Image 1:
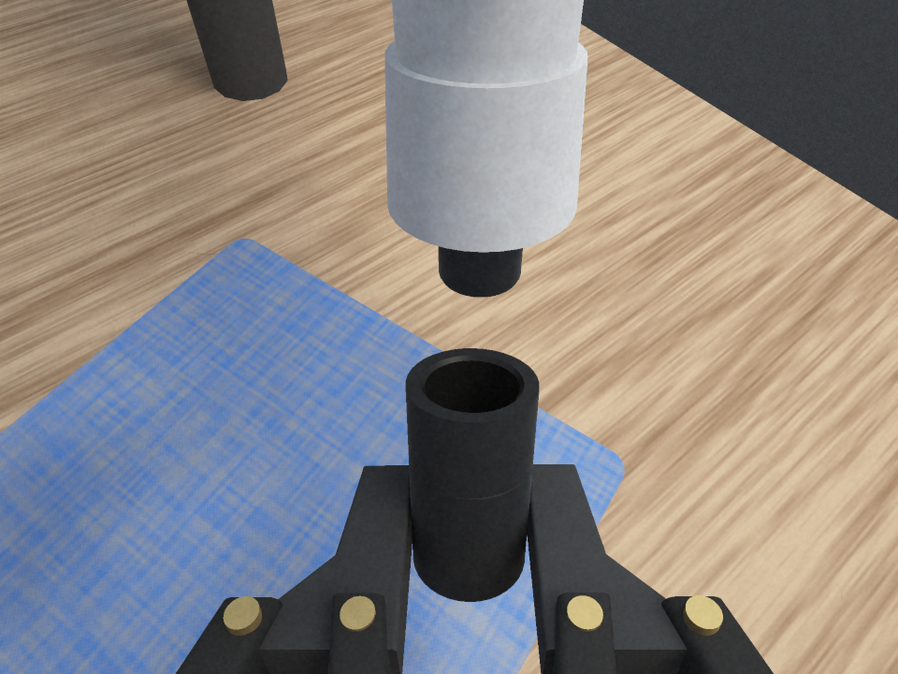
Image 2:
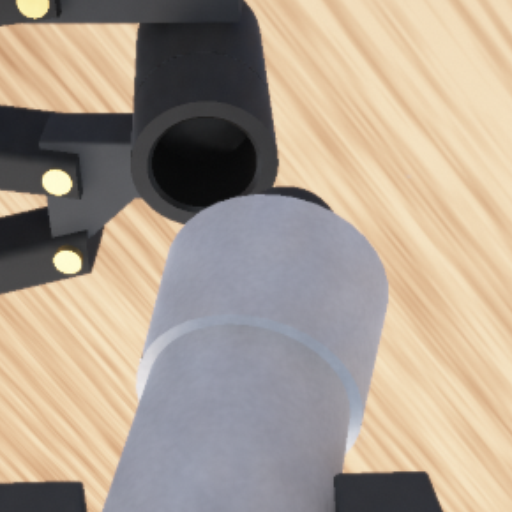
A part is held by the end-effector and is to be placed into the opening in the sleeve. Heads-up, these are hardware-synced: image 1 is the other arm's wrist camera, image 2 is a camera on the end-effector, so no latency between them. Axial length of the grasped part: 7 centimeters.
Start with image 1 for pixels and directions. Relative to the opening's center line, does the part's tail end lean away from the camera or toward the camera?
toward

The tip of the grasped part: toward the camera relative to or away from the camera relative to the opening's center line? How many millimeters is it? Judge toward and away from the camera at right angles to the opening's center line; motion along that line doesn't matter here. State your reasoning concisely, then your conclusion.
Image 1: tip at (479, 273), opening at (472, 381)
Image 2: tip at (289, 225), opening at (204, 166)
Let g be the gap along the axis, d the offset away from image 1's camera, and s the offset to the right in image 1
s ≈ 0.7 mm
In image 1 it looks 15.9 mm out along the axis: 0.83 g + 0.55 d = 15.9
In image 2 it looks 9.8 mm across the axis (right is positive): 1.0 d - 0.03 s = 9.8
Solving: g = 12.6 mm, d = 9.8 mm
Final answer: away, 9.8 mm
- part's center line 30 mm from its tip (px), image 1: (485, 58)
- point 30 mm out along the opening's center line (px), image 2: (211, 316)
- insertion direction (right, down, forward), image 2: [0.02, -0.60, 0.80]
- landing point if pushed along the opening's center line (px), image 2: (281, 168)
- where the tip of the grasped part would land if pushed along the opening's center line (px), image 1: (477, 347)
